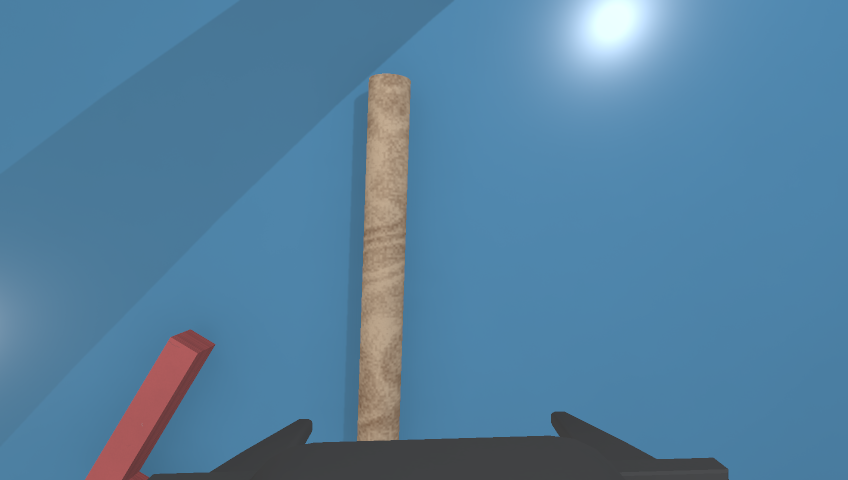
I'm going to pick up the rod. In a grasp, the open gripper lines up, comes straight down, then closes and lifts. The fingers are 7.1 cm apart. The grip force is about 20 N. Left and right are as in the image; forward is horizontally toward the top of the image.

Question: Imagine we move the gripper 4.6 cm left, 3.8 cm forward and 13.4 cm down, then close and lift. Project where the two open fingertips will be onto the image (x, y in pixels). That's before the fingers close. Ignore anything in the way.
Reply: [285, 269] and [410, 265]

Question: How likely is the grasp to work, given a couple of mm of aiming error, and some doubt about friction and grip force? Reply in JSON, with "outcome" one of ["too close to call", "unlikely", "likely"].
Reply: {"outcome": "likely"}

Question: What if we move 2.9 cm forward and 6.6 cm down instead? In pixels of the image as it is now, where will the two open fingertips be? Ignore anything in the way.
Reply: [347, 301] and [512, 296]

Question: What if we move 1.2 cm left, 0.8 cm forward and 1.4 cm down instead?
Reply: [284, 383] and [501, 376]

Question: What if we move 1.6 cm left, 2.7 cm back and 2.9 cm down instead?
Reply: [285, 471] and [485, 465]
